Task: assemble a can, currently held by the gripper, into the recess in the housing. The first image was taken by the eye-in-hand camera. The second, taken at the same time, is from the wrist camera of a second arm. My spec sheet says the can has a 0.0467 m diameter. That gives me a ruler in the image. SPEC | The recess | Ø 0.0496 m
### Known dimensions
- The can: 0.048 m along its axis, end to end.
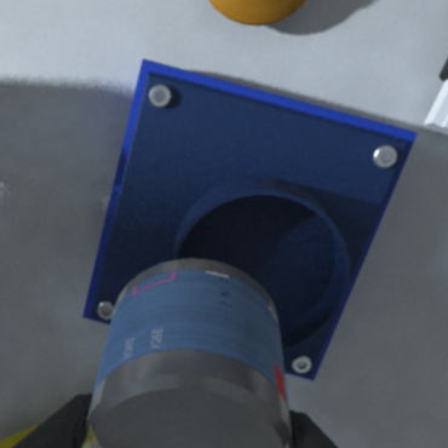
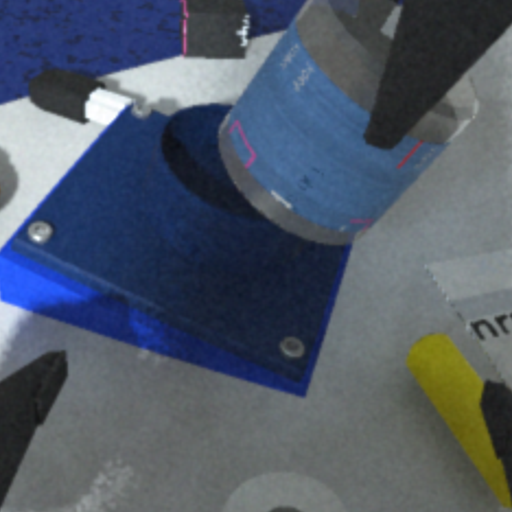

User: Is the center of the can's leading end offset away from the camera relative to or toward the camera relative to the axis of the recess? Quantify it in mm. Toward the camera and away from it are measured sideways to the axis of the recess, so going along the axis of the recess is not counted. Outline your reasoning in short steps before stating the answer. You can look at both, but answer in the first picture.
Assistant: The first picture: leading end at (194, 323), recess at (258, 277)
The second picture: leading end at (293, 178), recess at (245, 157)
Let g be the gap along the axis, d the offset away from the first picture's camera, and s the offset to the right in the first picture
s ≈ -19.1 mm
In the first picture it looks 9.5 mm out along the axis: 0.36 g + 0.92 d + 0.14 s = 9.5
In the second picture it looks -0.5 mm out along the axis: 0.81 g + 0.15 d + 0.56 s = -0.5
Solving: g = 10.9 mm, d = 9.0 mm
=> 9.0 mm away
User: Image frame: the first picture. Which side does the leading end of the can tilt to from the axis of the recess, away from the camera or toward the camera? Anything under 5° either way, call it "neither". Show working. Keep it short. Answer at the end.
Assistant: Leading end at (194, 323)
30 mm back along its center line: (189, 399)
If it were straight, that would be at (191, 377)
The difference has a component of 24.5 px away from the camera
At about 3.59 px/mm, that's 24.5 / 3.59 = 6.8 mm
Its rear end leans asin(6.8 / 30) = 13° that way, so its leading end points toward the camera
=> Toward
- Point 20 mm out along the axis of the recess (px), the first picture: (263, 304)
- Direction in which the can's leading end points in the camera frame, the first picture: [0.11, -0.56, 0.82]
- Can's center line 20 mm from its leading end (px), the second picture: (337, 124)
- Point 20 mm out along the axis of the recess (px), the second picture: (267, 101)
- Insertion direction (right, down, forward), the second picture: [-0.26, 0.71, 0.65]
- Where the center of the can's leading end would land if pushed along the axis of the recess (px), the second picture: (280, 208)
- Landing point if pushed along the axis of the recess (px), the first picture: (195, 308)
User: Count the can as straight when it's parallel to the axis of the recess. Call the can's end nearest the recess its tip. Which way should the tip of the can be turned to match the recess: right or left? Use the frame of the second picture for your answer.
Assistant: Right
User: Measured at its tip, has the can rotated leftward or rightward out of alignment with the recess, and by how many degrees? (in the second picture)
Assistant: Leftward, 13°
